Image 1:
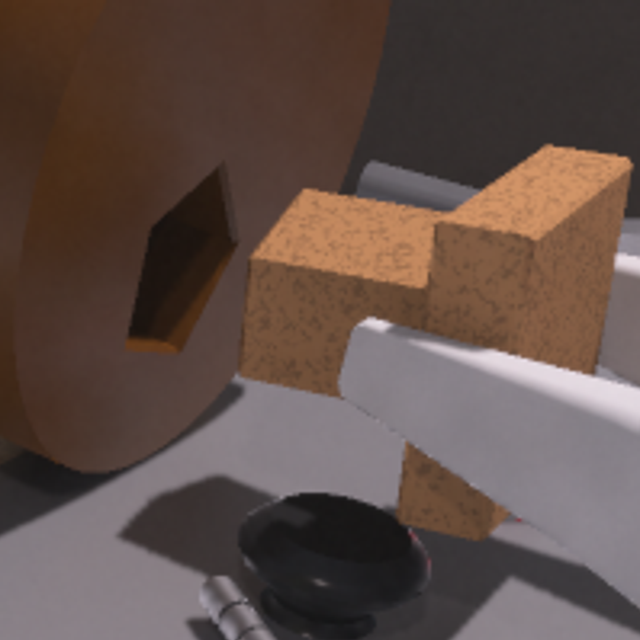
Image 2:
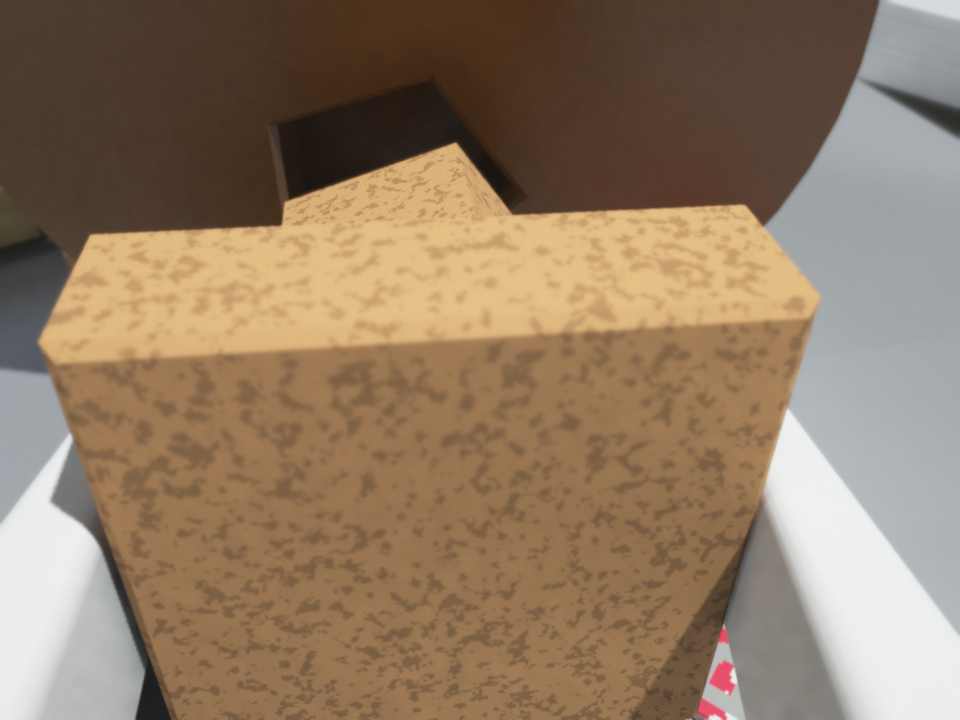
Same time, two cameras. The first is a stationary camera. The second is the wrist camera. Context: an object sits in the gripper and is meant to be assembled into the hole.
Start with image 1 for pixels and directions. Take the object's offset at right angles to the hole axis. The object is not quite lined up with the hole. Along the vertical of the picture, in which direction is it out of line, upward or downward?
Upward

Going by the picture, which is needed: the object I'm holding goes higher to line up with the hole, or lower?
lower

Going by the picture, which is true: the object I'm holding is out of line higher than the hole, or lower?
higher

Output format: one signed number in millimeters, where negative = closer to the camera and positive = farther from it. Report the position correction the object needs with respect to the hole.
-2.8

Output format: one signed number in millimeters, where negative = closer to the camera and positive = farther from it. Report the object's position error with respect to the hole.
2.8

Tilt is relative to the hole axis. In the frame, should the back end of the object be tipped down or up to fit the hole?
down

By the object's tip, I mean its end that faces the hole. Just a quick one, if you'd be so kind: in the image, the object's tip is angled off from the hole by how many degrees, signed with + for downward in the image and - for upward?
+10°
